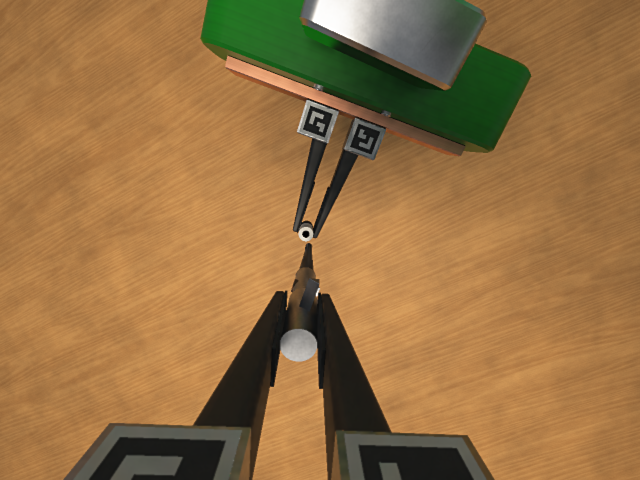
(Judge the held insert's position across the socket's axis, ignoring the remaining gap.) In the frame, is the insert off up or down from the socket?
down
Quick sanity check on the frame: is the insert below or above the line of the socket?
Below
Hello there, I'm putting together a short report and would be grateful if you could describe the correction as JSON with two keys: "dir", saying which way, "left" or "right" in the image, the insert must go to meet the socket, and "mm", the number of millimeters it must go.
{"dir": "left", "mm": 1.5}
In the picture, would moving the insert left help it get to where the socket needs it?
Yes
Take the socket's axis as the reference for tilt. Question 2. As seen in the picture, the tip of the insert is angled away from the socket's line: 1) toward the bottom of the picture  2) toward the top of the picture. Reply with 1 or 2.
2
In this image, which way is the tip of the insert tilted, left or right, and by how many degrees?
Right, 1.5 degrees
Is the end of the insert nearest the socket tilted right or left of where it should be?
right
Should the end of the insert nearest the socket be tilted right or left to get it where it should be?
left
